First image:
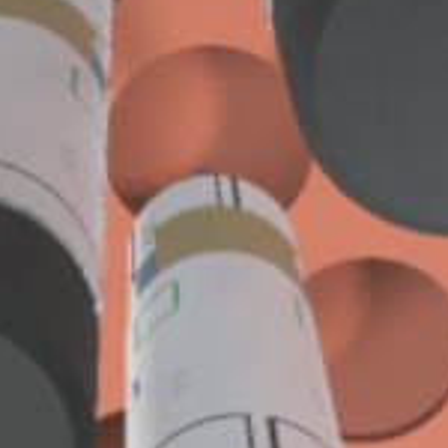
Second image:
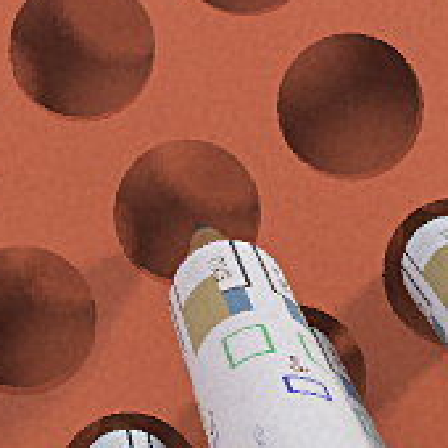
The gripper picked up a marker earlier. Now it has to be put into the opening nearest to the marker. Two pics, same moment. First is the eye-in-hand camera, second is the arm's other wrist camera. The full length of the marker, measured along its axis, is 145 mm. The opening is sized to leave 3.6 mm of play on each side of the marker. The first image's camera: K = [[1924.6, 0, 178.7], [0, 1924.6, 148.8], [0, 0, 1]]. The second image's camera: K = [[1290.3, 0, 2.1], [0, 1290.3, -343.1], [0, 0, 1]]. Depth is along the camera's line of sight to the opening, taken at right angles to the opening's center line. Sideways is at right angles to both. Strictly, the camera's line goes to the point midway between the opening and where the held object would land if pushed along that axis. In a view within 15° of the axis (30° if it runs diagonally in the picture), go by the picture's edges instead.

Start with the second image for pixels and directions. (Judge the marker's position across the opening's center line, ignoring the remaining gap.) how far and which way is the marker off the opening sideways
1.1 mm right
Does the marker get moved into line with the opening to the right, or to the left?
left
